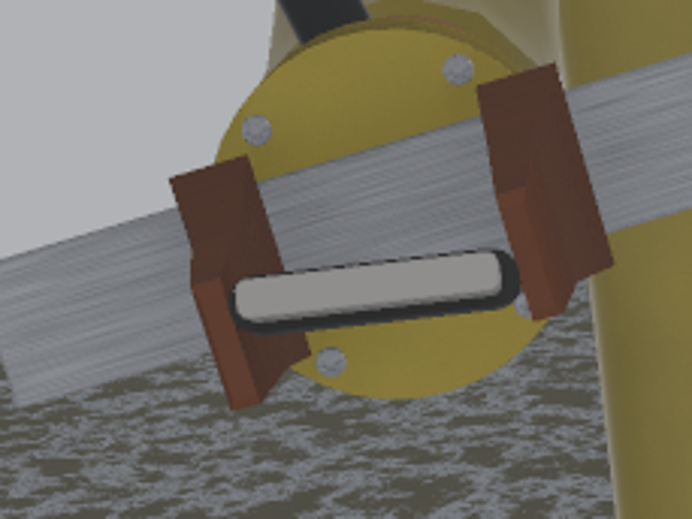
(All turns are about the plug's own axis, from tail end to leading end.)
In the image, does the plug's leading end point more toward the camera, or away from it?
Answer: toward
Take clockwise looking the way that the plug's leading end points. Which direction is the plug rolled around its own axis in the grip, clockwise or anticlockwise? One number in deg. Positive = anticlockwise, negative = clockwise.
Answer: +10
